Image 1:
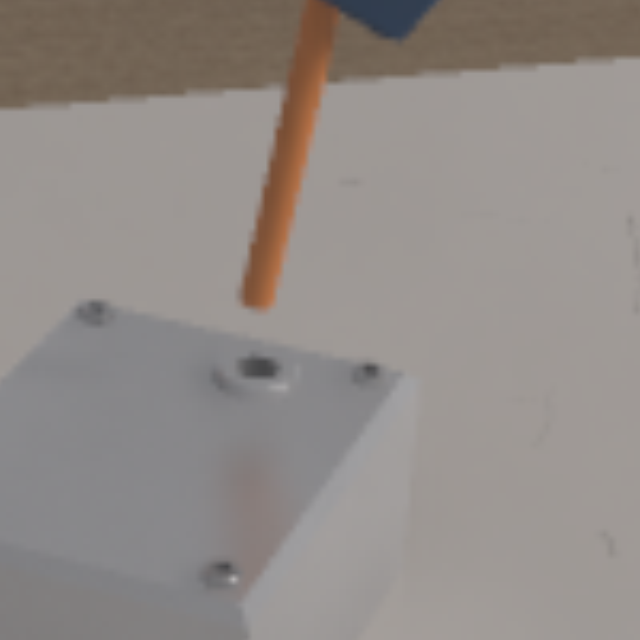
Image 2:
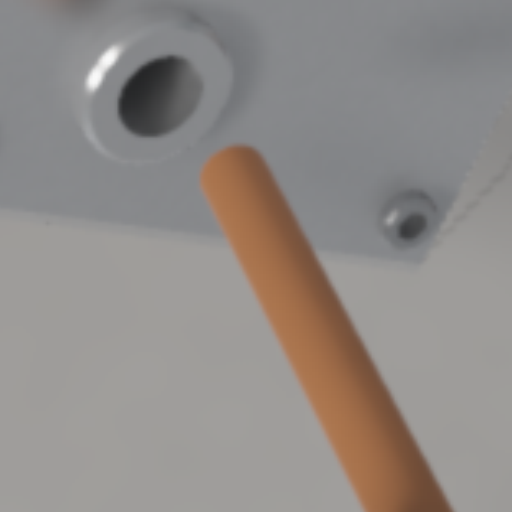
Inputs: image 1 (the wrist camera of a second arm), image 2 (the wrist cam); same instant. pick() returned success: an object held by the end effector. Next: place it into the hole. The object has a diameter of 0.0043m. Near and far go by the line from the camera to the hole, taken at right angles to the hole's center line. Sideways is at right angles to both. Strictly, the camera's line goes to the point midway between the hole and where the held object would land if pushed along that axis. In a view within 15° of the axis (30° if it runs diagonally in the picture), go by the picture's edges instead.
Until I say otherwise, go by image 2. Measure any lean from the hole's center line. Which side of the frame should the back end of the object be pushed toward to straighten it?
Right
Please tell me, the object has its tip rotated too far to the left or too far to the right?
Too far to the right.
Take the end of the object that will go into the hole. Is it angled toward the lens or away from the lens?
Away from the lens
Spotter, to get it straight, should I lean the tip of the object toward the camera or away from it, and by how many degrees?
Toward the camera, 5°
